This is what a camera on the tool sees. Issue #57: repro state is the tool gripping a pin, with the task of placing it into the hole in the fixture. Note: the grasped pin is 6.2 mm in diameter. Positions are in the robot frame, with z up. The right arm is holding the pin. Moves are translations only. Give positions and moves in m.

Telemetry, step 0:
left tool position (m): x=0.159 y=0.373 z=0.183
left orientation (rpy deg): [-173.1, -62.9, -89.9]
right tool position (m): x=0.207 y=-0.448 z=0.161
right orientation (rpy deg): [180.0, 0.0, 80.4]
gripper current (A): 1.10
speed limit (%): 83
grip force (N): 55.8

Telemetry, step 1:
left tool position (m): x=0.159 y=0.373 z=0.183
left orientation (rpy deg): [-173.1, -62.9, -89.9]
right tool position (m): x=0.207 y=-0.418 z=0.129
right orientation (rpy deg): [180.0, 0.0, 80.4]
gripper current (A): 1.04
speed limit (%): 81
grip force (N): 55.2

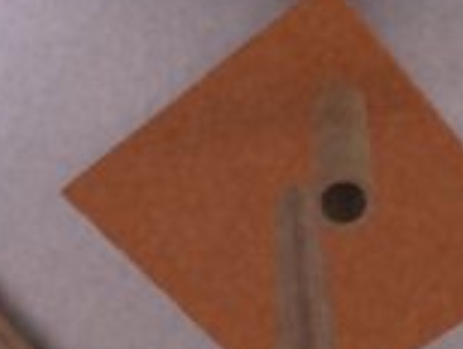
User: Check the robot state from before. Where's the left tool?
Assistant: x=0.159 y=0.373 z=0.183

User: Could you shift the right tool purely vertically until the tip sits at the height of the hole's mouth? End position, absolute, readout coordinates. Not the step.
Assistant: x=0.207 y=-0.418 z=0.121

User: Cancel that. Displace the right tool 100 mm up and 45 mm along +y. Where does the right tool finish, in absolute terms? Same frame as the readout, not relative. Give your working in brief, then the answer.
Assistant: Now at x=0.207 y=-0.418 z=0.129
Move by x=0.000 y=0.045 z=0.100
x: 0.207 + 0.000 = 0.207
y: -0.418 + 0.045 = -0.373
z: 0.129 + 0.100 = 0.229
Final answer: x=0.207 y=-0.373 z=0.229
